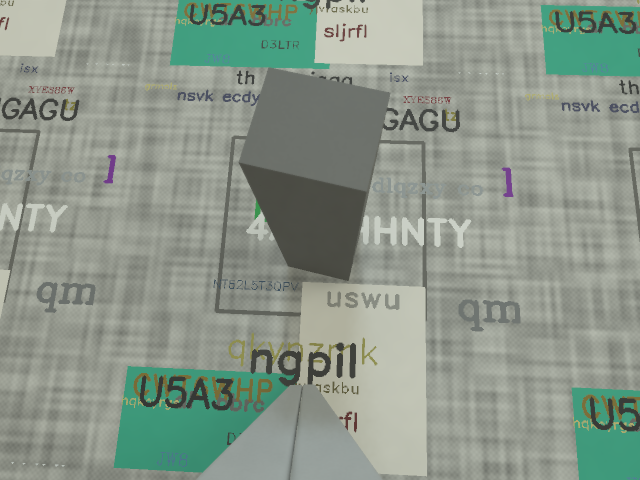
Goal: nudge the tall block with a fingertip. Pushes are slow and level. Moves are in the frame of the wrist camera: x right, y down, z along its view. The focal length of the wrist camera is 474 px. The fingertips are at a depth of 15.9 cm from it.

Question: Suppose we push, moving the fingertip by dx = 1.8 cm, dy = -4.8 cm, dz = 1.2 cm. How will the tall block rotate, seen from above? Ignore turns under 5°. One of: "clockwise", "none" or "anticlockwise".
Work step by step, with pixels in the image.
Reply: The push goes from [303, 401] to [354, 256].
In the image, it goes mostly up.
The center of mass is at [321, 209]. Projected to the push's height, it's at [324, 242].
The push's line passes right of the center of mass.
Pushing up, right of the center of mass, turns it counterclockwise.
Answer: anticlockwise
